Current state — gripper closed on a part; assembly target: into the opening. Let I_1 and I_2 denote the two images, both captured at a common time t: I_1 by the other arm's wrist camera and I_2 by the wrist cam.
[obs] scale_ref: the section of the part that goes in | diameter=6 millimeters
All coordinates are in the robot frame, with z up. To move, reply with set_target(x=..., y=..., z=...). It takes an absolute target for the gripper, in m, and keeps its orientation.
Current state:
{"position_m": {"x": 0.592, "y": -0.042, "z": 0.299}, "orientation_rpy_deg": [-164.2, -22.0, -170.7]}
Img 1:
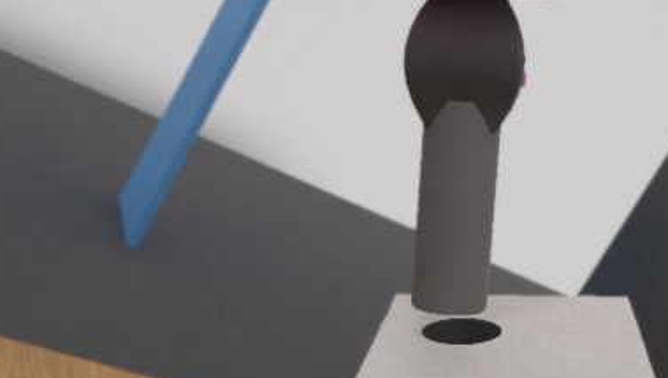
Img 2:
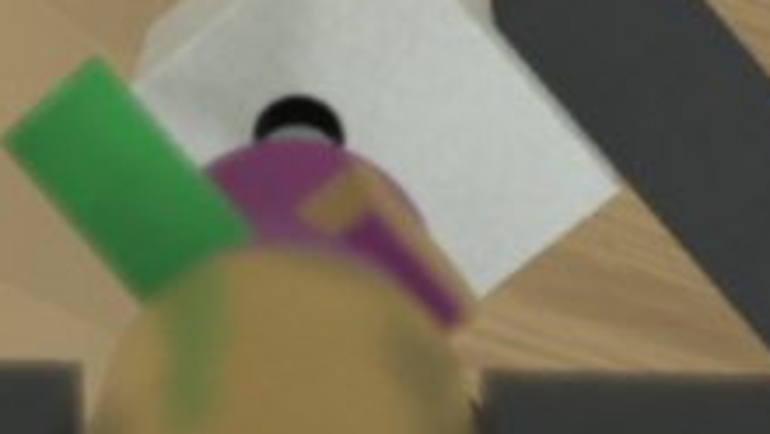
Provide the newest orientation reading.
[-164.2, -22.0, -170.7]
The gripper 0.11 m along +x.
set_target(x=0.702, y=-0.042, z=0.299)
